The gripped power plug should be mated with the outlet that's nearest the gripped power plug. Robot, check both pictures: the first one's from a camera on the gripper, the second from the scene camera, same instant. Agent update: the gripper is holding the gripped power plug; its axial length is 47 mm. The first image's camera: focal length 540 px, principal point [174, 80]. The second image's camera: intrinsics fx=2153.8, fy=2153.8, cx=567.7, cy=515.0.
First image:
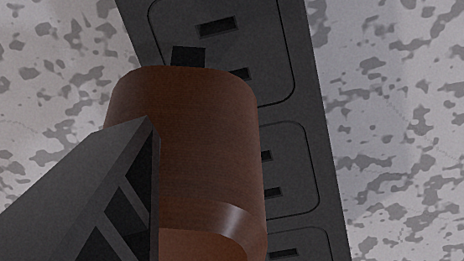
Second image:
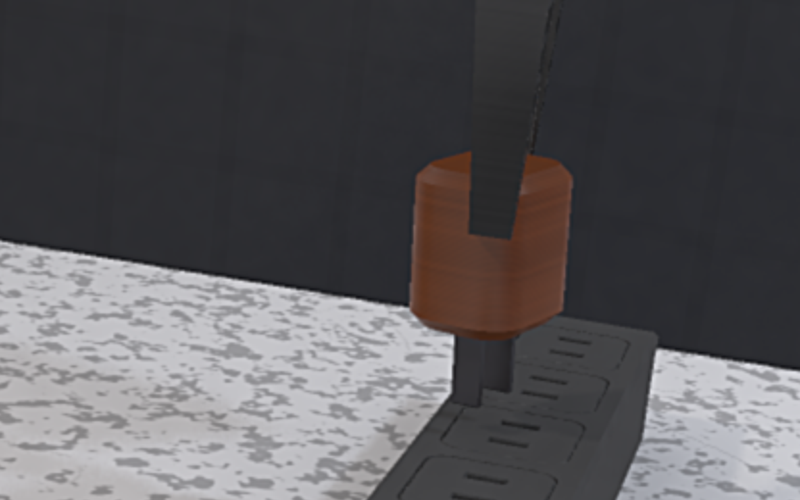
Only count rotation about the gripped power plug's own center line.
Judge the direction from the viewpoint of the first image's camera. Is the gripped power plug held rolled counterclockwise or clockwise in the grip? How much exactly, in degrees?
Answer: 25° clockwise

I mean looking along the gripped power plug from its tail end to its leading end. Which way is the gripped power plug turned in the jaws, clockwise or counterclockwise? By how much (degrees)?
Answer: 25° clockwise

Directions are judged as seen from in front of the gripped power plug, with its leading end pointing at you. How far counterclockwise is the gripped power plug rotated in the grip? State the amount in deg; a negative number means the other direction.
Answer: +25

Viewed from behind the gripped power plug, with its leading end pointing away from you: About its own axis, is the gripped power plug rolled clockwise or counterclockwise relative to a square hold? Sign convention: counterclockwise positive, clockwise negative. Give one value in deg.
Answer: -25
